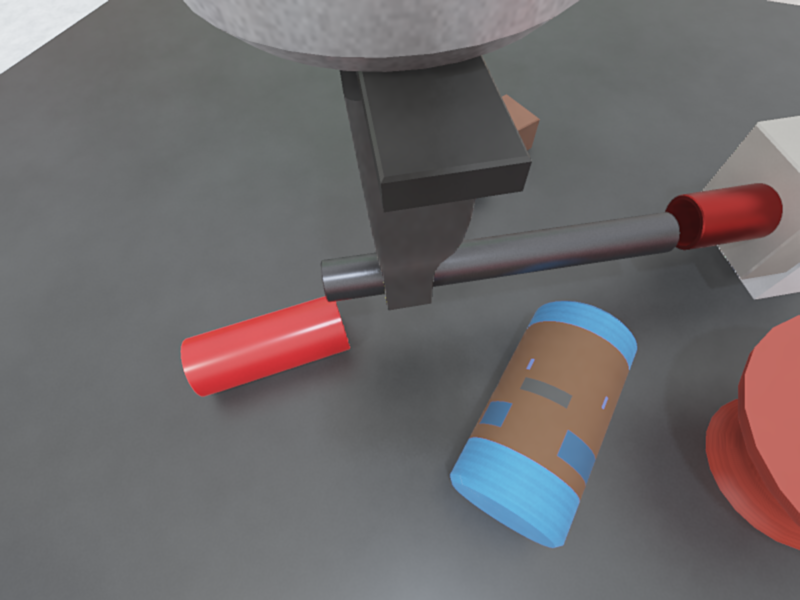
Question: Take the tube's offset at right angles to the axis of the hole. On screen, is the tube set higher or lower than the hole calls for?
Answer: lower
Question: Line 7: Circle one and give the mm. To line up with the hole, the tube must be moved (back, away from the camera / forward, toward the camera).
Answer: Back, away from the camera, 2 mm
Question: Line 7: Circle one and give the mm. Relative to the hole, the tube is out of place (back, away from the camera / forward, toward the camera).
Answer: Forward, toward the camera, 2 mm
